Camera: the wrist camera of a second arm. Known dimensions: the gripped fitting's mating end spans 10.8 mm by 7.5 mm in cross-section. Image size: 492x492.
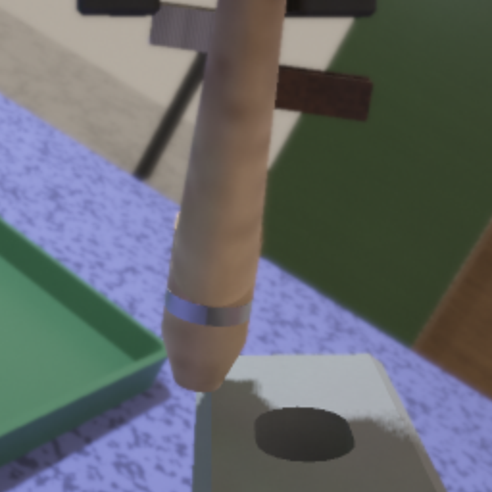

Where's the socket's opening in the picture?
(303, 432)
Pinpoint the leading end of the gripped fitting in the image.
(197, 375)
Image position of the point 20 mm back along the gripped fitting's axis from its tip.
(228, 159)
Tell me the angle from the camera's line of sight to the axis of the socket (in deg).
68
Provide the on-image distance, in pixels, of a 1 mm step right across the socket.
12.2
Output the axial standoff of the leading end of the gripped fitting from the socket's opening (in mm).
2.7
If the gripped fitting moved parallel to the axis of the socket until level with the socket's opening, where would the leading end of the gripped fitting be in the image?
(198, 405)
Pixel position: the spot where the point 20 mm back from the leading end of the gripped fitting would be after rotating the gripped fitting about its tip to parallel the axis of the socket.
(193, 151)
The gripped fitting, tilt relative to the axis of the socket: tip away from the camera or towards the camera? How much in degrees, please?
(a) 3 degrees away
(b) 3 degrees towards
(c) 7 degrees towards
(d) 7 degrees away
d
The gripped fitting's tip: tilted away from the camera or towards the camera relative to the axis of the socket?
Away
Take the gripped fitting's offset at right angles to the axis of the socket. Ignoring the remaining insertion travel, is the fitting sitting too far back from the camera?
Yes.
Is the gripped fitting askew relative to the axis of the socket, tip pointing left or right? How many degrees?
9 degrees left
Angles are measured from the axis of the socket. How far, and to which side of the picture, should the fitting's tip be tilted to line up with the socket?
9° to the right
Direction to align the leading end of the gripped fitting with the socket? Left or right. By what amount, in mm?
8.9 mm right
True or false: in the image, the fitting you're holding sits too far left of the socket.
True
